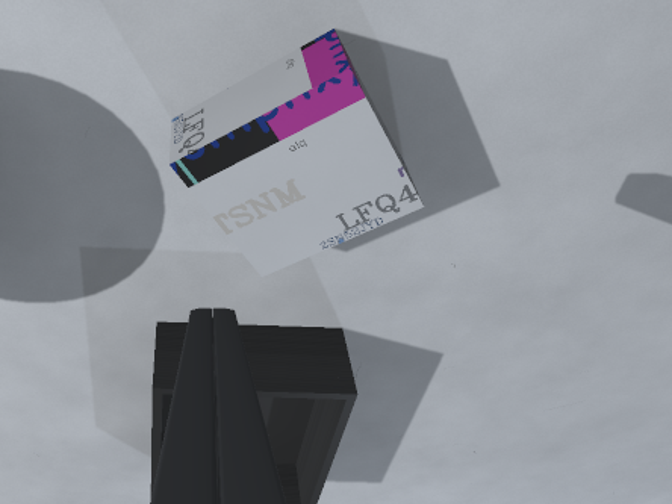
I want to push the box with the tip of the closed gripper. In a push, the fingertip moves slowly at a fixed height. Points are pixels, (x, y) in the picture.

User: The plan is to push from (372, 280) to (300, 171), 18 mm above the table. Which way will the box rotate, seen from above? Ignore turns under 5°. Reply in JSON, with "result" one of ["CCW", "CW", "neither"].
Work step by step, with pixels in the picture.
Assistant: In the picture, it goes mostly up.
The center of mass is at (295, 162). Projected to the push's height, it's at (296, 168).
The push's line passes through the center of mass.
Pushing up, through the center of mass, slides it with almost no turn.
Answer: {"result": "neither"}
